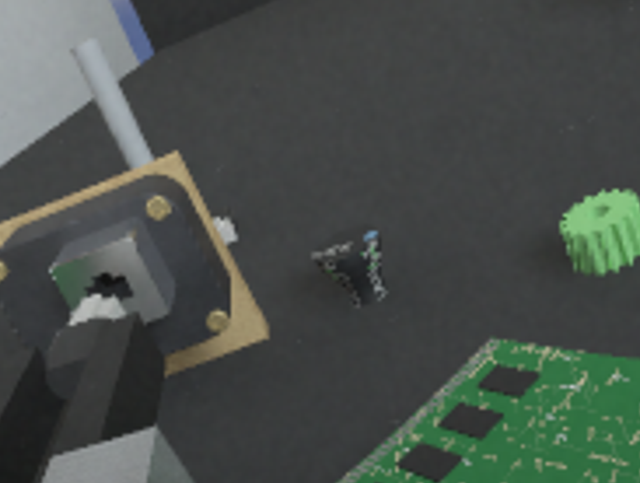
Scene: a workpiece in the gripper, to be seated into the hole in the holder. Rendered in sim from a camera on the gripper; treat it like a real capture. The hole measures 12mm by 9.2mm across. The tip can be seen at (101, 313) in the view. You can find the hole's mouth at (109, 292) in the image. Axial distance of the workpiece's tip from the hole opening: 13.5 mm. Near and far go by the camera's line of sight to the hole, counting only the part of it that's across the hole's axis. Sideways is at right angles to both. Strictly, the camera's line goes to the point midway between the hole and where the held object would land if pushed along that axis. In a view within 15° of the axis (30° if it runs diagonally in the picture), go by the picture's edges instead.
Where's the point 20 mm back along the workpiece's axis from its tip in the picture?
(86, 350)
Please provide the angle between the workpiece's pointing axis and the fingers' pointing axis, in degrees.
0
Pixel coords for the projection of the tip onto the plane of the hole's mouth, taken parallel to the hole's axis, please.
(109, 292)
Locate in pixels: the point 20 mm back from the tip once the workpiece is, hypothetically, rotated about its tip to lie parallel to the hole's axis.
(87, 350)
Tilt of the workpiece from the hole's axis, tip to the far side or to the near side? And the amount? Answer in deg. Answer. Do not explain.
0 deg
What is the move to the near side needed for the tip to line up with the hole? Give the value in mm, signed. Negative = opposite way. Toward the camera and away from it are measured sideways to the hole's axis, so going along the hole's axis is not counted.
0.0
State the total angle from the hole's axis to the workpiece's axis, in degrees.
0
